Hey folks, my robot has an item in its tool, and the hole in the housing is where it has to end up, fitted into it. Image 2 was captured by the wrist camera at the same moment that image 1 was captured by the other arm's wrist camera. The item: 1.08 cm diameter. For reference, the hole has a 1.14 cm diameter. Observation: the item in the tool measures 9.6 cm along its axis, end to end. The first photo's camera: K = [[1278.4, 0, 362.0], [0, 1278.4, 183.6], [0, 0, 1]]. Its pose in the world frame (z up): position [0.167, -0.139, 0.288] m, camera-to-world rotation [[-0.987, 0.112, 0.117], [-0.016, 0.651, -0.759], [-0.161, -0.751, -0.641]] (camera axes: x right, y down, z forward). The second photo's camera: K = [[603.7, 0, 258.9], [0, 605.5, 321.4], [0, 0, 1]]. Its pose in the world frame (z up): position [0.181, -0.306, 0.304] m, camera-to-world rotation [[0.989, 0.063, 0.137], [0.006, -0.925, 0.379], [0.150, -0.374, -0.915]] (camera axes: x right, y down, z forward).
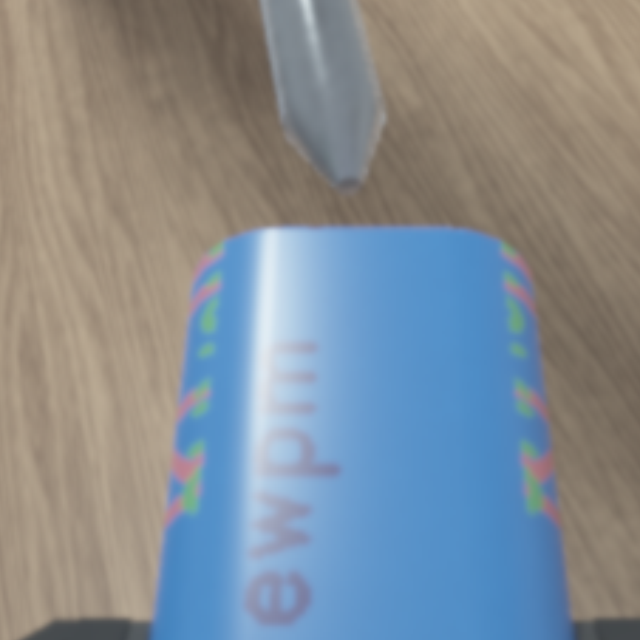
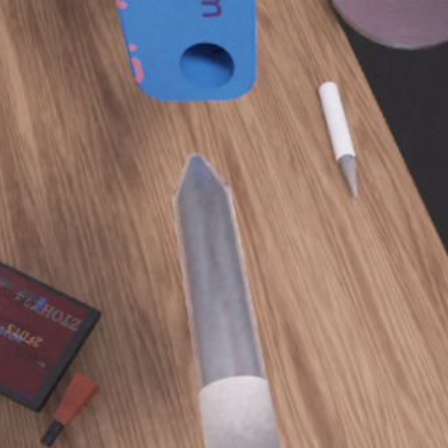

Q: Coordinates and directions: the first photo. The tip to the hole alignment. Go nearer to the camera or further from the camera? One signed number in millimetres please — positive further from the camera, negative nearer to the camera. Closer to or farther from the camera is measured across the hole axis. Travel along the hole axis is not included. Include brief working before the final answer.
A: The first photo: tip at (348, 186), hole at (327, 375)
The second photo: tip at (195, 157), hole at (207, 66)
Let g be the gap along the axis, d the offset away from the first photo's camera, and s the offset to the right in the first photo
s ≈ 1.7 mm
In the first photo it looks 18.3 mm out along the axis: 0.82 g - 0.58 d + 0.01 s = 18.3
In the second photo it looks 16.0 mm out along the axis: 0.63 g + 0.76 d + 0.12 s = 16.0
Solving: g = 23.3 mm, d = 1.5 mm
So: -1.5
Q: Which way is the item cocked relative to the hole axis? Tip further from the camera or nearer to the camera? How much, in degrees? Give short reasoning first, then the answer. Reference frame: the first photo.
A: Tip at (348, 186)
20 mm back along its center line: (320, 54)
If it were straight, that would be at (350, 53)
The difference has a component of 0.1 px nearer to the camera
At about 7.04 px/mm, that's 0.1 / 7.04 = 0.0 mm
Its rear end leans asin(0.0 / 20) = 0° that way
So: 0°
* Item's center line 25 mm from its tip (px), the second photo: (213, 265)
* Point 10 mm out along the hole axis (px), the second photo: (205, 101)
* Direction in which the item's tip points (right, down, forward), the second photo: [-0.17, -0.87, 0.47]
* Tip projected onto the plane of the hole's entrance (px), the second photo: (199, 72)
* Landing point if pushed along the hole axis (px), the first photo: (346, 384)
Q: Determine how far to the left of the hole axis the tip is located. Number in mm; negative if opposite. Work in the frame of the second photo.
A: 1.4
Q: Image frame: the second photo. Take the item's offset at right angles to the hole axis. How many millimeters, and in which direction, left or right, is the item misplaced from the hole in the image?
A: 1.4 mm, left
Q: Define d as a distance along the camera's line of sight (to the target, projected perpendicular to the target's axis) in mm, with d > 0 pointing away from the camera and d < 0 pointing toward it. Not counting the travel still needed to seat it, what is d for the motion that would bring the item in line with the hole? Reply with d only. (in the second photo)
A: -1.6
